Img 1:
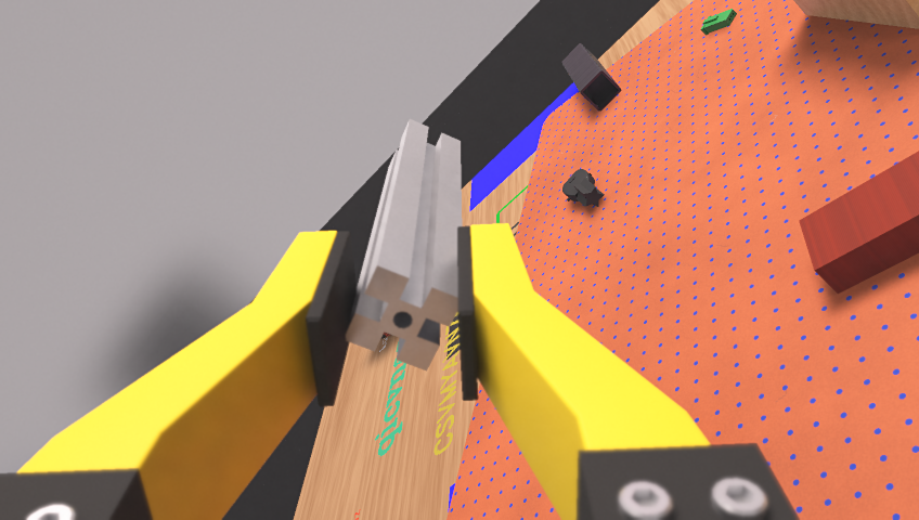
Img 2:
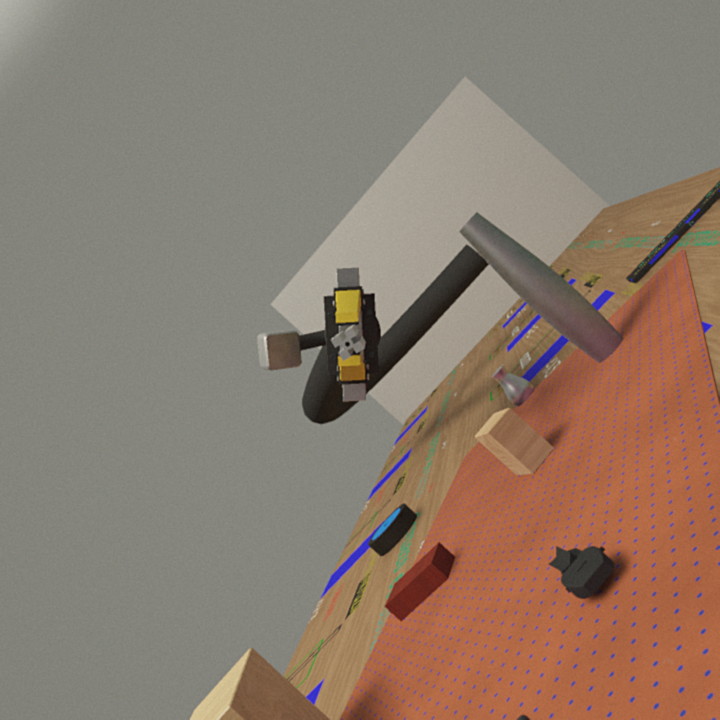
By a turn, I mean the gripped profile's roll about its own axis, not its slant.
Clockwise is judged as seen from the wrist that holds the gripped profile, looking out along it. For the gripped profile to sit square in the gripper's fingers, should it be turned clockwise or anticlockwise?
Anticlockwise

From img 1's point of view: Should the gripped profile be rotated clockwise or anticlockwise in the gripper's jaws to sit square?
Anticlockwise

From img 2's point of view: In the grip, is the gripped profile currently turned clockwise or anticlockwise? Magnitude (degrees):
27 degrees anticlockwise

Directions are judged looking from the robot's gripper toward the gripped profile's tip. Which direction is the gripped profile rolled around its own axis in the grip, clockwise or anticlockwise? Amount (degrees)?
27 degrees clockwise
